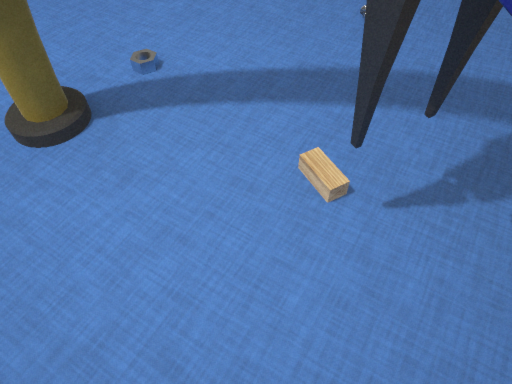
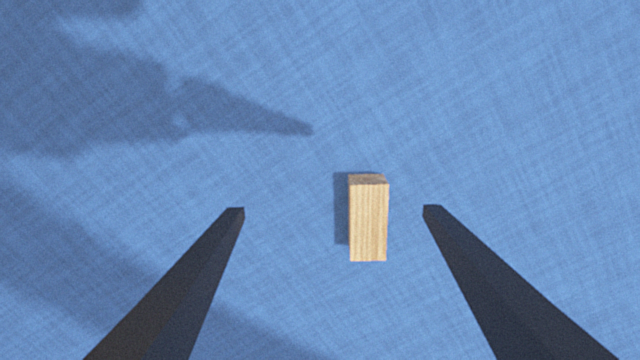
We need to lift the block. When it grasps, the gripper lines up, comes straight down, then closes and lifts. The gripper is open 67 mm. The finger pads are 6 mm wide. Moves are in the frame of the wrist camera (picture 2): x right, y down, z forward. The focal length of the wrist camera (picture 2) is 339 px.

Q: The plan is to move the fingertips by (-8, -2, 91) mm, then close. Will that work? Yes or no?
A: No

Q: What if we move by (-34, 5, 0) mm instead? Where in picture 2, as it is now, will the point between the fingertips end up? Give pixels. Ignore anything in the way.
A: (242, 225)

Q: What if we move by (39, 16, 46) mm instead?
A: (405, 233)

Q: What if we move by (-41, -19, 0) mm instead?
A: (223, 161)

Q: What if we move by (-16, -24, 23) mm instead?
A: (295, 153)

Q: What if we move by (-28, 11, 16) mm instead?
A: (265, 233)

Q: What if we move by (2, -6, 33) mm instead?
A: (334, 191)

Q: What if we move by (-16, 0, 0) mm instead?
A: (291, 211)
